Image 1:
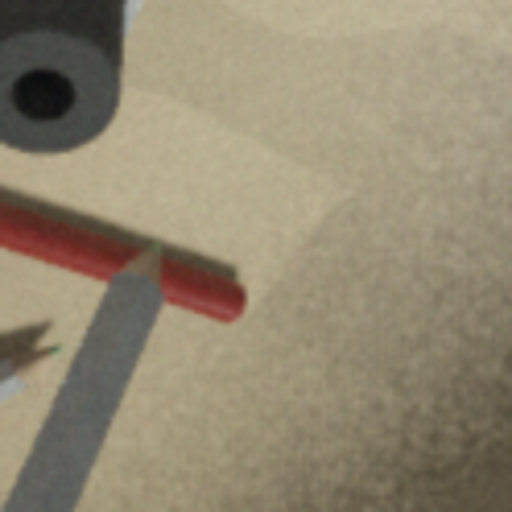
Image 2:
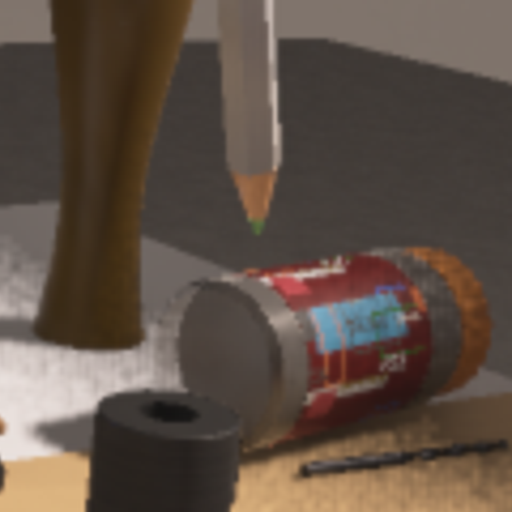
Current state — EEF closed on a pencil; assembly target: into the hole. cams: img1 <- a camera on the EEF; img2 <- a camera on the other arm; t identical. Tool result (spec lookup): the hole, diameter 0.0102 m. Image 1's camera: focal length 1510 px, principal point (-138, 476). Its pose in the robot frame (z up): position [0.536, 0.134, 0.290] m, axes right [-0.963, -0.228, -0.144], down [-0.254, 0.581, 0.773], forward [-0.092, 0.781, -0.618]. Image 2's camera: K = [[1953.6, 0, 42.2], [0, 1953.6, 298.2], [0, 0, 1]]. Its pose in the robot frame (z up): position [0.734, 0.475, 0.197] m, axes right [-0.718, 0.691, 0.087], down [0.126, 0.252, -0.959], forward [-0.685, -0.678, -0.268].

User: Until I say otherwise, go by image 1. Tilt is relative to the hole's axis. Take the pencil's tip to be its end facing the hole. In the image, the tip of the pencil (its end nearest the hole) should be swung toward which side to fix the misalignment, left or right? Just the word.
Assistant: left
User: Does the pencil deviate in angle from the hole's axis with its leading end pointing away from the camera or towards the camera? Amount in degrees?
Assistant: Away, 4 degrees
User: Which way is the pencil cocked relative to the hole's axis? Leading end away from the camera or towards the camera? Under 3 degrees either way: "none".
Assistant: Away
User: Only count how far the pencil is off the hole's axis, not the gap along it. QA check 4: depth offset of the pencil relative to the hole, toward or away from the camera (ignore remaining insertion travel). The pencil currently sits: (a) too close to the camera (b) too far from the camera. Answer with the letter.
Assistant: b
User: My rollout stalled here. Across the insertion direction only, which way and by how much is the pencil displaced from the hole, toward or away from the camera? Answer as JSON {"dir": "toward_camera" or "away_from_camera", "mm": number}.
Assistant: {"dir": "away_from_camera", "mm": 4.4}
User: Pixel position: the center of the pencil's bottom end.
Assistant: (157, 244)
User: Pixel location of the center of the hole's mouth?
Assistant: (42, 95)
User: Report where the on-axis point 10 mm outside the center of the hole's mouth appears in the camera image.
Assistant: (38, 136)
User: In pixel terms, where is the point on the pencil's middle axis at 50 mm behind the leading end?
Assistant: (51, 480)
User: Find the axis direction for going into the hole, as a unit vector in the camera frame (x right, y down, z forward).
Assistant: [0.14, -0.77, 0.62]
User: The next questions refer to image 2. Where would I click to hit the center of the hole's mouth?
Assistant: (168, 412)
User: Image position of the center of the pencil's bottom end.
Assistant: (257, 234)
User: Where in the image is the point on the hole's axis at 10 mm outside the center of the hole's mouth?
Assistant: (175, 354)
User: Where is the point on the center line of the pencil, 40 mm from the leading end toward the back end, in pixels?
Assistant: (244, 4)
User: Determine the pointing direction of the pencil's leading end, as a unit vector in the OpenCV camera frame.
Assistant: [0.10, 0.90, 0.43]
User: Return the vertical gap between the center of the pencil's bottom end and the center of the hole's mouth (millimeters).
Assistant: 27.8 mm
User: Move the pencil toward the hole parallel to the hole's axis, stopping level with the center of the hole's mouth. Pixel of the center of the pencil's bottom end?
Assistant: (238, 391)
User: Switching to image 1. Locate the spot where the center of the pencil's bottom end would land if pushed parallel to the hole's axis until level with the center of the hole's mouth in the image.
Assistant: (161, 123)
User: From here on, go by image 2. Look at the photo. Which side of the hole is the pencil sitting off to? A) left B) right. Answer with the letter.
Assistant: B
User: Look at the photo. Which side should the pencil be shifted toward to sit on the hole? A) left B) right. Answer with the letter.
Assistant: A
